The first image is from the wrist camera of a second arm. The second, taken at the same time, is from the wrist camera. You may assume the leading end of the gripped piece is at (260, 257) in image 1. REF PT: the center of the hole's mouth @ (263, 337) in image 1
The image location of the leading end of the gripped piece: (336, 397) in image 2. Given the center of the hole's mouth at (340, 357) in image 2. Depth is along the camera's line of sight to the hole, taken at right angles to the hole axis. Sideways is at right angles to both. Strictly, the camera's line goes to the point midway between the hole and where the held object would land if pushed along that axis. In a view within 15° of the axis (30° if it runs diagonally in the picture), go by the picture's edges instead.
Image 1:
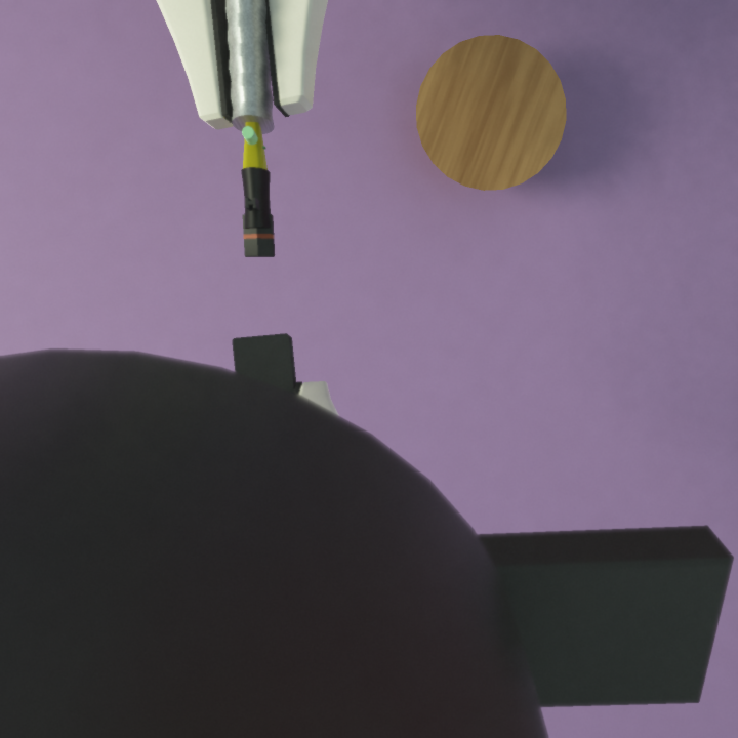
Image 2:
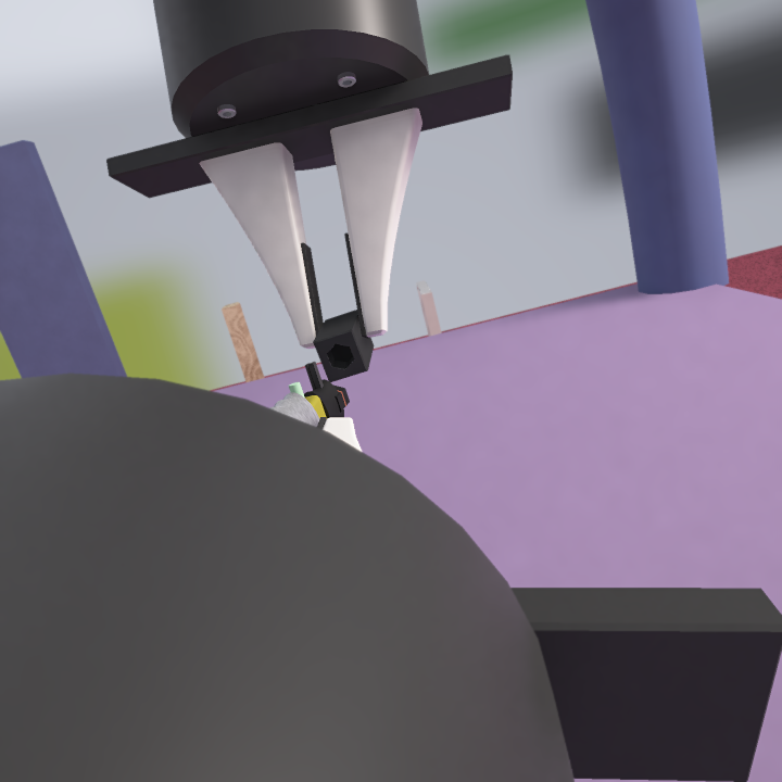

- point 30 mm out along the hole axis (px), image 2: (324, 397)
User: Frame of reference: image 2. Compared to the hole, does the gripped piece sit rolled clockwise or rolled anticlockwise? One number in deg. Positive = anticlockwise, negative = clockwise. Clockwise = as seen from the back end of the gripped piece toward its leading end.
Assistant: -1
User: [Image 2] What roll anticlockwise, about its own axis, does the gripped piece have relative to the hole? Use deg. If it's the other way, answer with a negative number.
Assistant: -1
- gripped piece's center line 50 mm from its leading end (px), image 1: (248, 16)
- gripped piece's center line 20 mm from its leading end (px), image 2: (314, 420)
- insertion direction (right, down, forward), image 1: [0.10, 1.00, 0.02]
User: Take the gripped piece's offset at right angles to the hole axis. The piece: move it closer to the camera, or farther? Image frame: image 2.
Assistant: Closer
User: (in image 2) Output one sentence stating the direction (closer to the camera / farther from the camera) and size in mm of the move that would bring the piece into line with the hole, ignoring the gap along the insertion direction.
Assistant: Move it 4 mm closer to the camera.
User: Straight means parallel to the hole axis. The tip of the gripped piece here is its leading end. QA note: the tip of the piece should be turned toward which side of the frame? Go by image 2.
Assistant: Left
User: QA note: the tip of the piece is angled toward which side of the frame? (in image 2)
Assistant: Right
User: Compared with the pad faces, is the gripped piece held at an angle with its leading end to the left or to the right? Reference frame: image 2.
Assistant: right
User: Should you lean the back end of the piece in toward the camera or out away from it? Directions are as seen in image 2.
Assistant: away
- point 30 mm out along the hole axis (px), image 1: (249, 199)
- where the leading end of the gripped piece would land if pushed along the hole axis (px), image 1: (268, 337)
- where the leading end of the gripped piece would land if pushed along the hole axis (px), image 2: (344, 373)
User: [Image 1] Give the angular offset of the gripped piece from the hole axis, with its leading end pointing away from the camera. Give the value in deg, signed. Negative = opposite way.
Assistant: 9
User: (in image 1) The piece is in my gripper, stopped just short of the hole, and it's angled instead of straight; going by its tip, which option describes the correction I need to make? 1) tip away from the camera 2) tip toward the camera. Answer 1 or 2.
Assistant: 2
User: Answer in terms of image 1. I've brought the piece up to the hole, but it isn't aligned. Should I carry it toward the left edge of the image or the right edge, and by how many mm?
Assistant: The left edge, 1 mm
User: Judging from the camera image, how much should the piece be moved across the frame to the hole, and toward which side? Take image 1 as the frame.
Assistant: 1 mm toward the left
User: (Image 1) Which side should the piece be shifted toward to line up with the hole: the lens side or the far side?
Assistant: the lens side
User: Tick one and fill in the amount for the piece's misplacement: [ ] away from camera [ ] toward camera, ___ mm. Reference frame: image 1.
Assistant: Away from camera, 5 mm
